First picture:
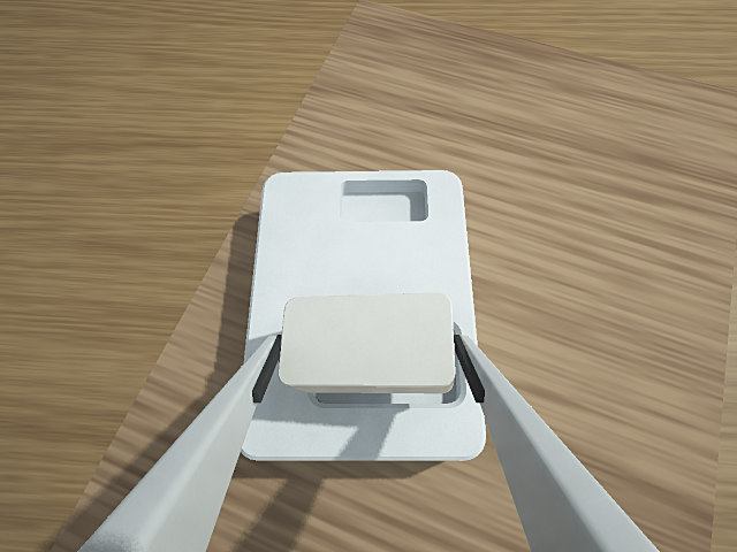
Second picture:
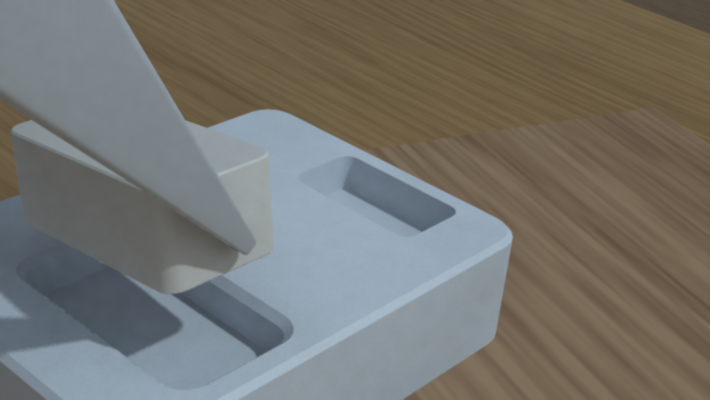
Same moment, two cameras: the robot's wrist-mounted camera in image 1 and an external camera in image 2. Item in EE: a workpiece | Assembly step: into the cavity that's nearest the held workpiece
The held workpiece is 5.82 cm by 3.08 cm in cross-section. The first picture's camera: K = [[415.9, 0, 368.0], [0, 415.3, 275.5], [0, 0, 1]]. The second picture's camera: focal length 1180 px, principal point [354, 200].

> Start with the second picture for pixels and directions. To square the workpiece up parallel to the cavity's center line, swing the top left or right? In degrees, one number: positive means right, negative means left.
5

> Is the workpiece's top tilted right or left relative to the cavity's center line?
left

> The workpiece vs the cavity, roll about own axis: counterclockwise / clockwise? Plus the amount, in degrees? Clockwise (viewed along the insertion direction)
clockwise, 1 degree

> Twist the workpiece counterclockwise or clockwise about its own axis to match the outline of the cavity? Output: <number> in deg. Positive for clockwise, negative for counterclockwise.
-1

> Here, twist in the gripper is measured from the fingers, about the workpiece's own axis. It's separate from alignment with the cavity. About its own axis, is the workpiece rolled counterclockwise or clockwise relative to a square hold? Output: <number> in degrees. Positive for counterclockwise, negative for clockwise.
-1

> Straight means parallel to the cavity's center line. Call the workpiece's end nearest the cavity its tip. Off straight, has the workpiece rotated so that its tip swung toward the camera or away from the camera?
Toward the camera

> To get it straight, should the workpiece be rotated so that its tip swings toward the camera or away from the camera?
Away from the camera

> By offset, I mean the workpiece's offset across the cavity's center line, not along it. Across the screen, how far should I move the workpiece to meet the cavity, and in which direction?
1.6 mm to the right

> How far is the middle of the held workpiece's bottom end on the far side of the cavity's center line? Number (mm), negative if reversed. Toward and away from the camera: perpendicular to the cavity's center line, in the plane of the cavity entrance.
4.5

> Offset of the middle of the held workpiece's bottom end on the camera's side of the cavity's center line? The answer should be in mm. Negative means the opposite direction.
-4.5
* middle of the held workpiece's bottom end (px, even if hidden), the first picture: [374, 351]
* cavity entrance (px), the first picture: [386, 361]
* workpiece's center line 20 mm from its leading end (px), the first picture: [365, 340]
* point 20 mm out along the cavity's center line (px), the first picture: [387, 352]
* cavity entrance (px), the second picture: [152, 297]
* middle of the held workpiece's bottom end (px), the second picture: [145, 233]
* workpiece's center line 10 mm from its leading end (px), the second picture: [140, 193]
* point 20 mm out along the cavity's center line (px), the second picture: [152, 222]
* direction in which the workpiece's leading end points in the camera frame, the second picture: [0.02, 0.91, 0.40]
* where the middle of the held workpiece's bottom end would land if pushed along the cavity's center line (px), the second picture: [145, 286]
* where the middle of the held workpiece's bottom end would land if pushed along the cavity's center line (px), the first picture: [375, 358]

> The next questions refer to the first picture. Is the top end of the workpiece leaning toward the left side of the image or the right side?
Left side
